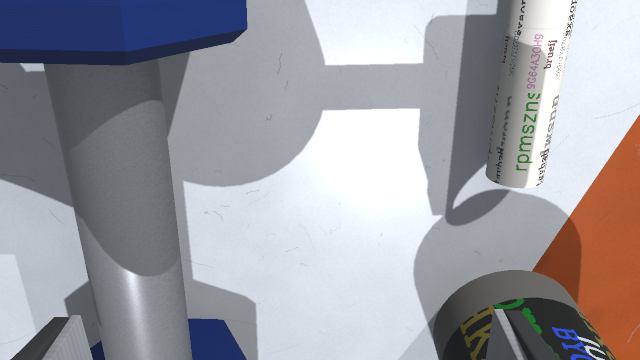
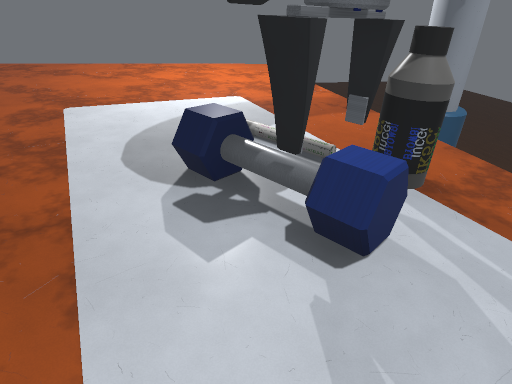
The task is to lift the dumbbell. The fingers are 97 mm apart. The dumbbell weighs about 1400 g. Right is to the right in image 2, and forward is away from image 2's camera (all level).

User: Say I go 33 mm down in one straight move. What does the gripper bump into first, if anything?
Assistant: The dumbbell
